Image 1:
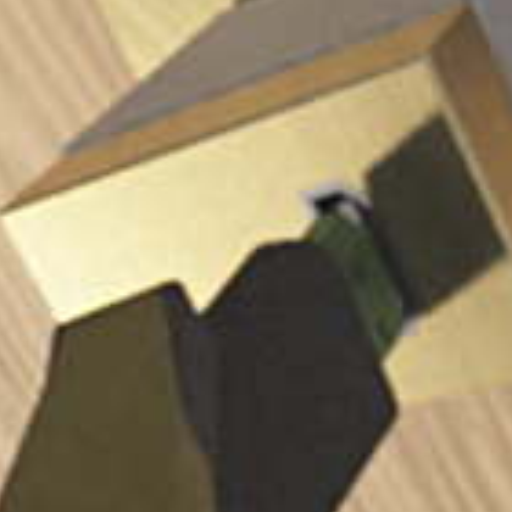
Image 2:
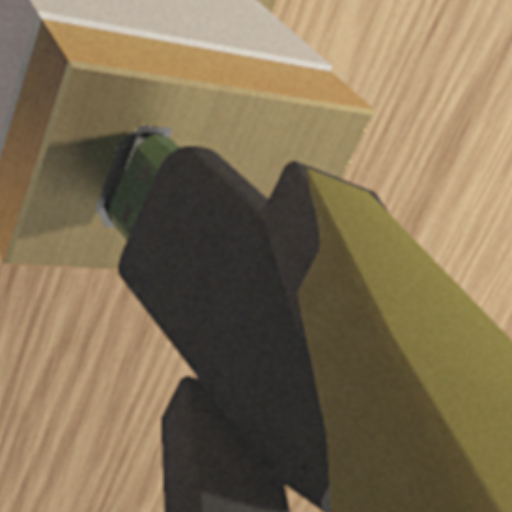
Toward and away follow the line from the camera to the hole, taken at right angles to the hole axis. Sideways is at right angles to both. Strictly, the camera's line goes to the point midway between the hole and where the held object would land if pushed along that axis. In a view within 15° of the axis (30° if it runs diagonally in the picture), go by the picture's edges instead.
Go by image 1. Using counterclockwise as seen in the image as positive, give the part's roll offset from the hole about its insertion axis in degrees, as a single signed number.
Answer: -6
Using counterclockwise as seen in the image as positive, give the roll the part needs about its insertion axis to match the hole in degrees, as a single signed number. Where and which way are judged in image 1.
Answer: 6
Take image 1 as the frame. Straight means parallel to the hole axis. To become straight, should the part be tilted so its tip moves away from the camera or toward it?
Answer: It should be tilted so its tip moves away from the camera.
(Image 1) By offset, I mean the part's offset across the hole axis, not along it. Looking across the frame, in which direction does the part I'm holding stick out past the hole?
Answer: To the right.
